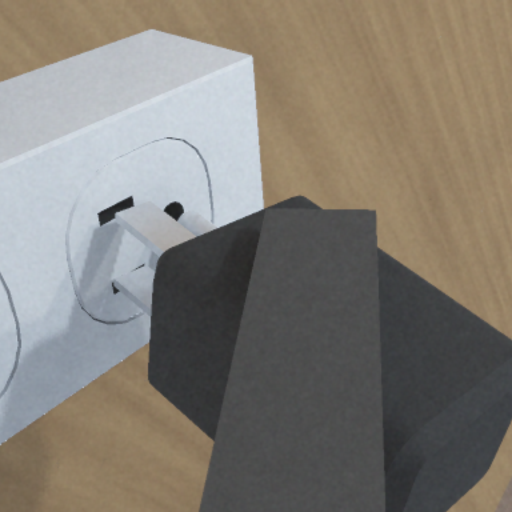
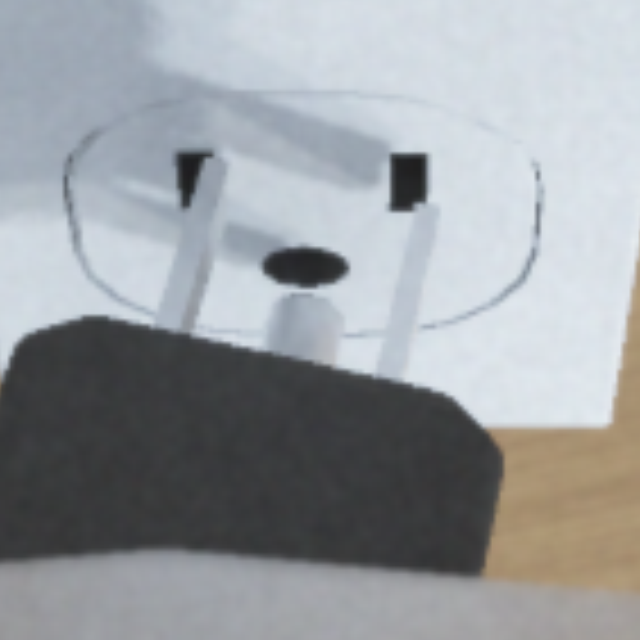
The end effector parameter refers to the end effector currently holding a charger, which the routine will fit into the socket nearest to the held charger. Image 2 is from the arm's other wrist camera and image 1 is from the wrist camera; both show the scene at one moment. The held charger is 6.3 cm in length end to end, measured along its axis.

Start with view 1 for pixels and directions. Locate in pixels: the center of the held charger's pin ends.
(156, 232)

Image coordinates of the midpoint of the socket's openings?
(146, 232)

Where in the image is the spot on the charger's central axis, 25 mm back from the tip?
(263, 316)

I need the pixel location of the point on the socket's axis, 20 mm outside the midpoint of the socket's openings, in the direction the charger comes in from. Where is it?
(240, 270)

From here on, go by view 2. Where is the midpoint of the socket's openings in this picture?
(303, 222)

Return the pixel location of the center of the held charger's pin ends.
(315, 257)

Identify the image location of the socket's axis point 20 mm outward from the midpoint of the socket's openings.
(295, 530)

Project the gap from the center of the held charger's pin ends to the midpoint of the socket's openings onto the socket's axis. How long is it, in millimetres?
2.4 mm

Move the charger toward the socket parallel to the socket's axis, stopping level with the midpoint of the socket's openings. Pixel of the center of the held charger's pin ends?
(316, 222)

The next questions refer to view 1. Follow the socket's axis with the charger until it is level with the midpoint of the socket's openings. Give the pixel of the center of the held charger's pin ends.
(145, 228)

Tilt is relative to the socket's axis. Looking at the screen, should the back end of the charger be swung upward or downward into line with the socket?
upward

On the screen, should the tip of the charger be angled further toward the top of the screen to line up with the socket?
No

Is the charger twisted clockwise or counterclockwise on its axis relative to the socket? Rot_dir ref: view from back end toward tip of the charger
clockwise

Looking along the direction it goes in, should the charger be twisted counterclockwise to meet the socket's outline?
Yes.

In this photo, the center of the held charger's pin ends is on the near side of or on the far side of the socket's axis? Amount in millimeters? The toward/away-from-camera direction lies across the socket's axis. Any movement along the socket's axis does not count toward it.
0.5 mm to the near side

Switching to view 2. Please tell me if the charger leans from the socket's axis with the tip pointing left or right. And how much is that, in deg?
12° right

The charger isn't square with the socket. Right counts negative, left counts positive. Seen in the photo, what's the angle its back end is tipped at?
12°
